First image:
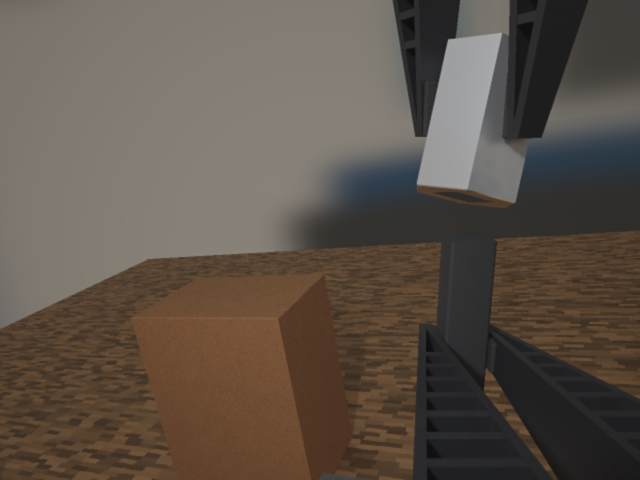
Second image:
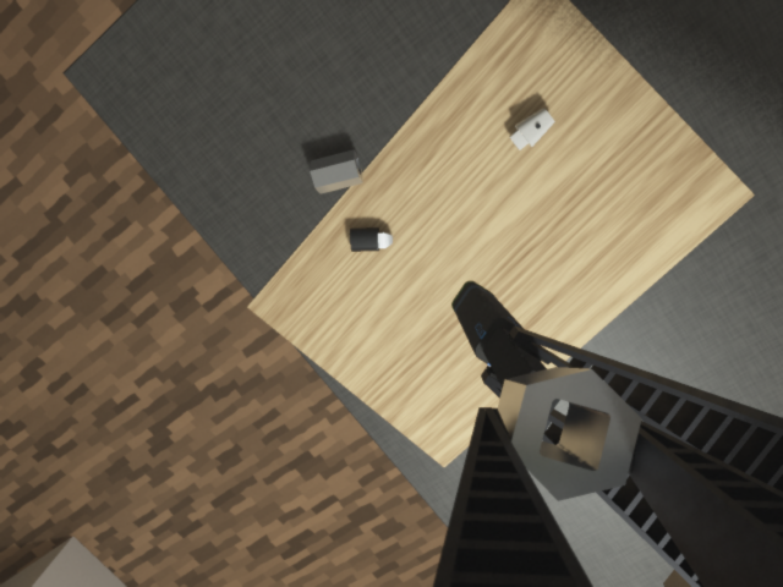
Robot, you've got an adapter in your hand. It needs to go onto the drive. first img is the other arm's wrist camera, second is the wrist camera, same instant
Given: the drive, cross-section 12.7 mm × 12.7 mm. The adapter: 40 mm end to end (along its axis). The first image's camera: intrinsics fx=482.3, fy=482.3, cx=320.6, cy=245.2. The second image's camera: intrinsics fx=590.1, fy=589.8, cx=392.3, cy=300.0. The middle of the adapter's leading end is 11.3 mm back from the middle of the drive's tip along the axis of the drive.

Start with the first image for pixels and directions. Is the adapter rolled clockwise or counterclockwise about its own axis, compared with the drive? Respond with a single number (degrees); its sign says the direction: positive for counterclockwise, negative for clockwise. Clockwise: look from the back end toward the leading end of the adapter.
17.5

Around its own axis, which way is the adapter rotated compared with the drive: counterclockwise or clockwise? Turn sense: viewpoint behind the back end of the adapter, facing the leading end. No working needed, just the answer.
counterclockwise

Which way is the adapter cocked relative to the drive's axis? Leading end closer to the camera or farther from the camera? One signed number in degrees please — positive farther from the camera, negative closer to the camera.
-15.1

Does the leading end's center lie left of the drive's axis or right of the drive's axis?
left

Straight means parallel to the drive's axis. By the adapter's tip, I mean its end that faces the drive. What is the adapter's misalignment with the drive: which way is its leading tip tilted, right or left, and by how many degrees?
Left, 8.1 degrees

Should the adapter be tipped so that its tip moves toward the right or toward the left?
Its tip should move toward the right.
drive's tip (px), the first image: (468, 236)
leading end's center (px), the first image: (462, 197)
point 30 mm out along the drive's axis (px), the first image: (476, 129)
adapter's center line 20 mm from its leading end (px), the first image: (478, 127)
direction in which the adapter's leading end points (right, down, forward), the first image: [-0.21, 0.98, 0.03]
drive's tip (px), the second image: (537, 397)
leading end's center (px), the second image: (541, 417)
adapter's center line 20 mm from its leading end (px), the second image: (556, 424)
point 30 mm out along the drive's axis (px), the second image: (565, 438)
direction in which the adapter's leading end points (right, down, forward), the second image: [0.07, 0.10, 0.99]
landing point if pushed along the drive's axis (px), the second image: (532, 402)
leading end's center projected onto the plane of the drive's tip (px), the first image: (459, 236)
